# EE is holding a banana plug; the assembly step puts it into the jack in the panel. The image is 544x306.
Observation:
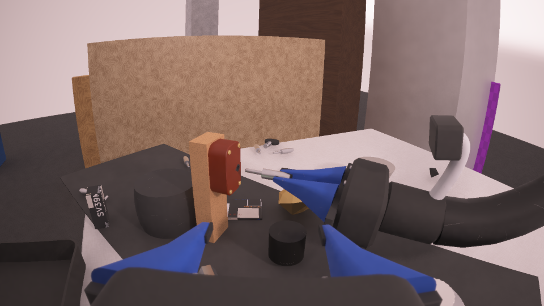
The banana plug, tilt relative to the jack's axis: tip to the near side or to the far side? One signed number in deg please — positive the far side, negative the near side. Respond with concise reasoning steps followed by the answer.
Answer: If it were straight, the banana plug would be seen about 68° from end-on
It's seen about 73° from end-on
Its back end leans 73 - 68 = 5° to the far side, so its tip points to the near side
So: -5

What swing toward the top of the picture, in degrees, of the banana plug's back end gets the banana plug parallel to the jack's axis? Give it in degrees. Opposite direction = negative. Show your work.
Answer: Tip at (245, 170)
30 mm back along its center line: (274, 175)
If it were straight, that would be at (273, 175)
The difference has a component of 0.1 px toward the bottom of the picture
At about 1.03 px/mm, that's 0.1 / 1.03 = 0.1 mm
Its back end leans asin(0.1 / 30) = 0° that way
So: 0
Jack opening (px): (237, 167)
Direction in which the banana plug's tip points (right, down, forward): [-0.96, -0.16, 0.21]
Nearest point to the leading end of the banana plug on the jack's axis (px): (246, 169)
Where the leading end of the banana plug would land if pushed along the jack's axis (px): (236, 168)
